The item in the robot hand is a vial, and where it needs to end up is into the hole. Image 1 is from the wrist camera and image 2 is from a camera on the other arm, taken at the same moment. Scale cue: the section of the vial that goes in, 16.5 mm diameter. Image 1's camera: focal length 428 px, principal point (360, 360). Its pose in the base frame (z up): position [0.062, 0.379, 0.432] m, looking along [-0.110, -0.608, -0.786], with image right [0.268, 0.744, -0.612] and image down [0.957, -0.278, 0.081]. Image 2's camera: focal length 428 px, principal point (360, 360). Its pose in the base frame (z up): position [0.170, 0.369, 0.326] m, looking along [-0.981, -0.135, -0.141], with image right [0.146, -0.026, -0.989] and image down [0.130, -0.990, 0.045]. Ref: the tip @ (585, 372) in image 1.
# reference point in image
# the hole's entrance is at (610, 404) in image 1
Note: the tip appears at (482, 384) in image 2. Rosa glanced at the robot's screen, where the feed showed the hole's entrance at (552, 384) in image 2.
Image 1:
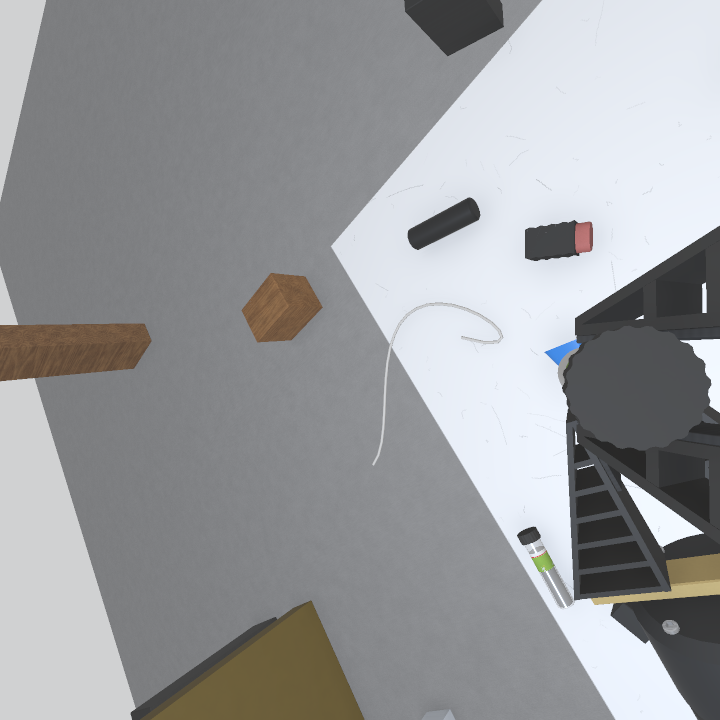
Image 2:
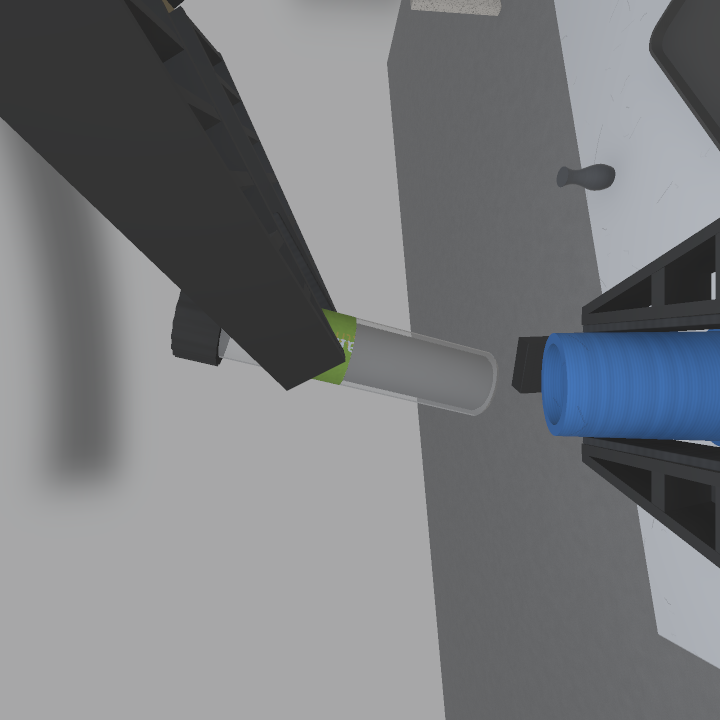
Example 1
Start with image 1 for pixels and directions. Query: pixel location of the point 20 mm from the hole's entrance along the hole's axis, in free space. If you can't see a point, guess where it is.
(593, 393)
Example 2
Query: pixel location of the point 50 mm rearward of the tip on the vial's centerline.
(611, 380)
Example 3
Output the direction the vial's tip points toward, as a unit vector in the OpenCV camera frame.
[0.38, -0.01, 0.93]
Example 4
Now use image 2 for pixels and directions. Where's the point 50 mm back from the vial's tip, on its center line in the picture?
(286, 336)
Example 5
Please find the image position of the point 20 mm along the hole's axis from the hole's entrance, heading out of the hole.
(461, 383)
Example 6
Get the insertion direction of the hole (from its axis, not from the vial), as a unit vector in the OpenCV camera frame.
[0.98, 0.00, -0.19]
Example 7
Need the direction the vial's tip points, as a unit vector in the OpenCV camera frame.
[0.96, 0.23, 0.18]
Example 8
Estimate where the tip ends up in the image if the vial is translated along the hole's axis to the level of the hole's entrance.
(543, 385)
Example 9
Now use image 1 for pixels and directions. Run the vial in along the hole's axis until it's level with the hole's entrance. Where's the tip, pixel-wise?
(598, 381)
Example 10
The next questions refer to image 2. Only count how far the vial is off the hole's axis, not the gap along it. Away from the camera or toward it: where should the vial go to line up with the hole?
Toward it
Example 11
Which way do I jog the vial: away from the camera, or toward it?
toward
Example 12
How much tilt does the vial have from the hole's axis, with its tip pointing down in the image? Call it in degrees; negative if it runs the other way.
+12
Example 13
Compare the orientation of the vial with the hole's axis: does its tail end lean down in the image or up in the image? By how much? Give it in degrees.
up, 12°
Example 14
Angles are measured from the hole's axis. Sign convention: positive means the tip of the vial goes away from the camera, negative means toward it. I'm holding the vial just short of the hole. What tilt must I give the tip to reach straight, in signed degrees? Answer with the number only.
-22
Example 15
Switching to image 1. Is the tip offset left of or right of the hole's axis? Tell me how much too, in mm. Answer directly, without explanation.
left, 2.5 mm
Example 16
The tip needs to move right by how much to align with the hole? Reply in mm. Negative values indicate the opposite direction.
+2.5
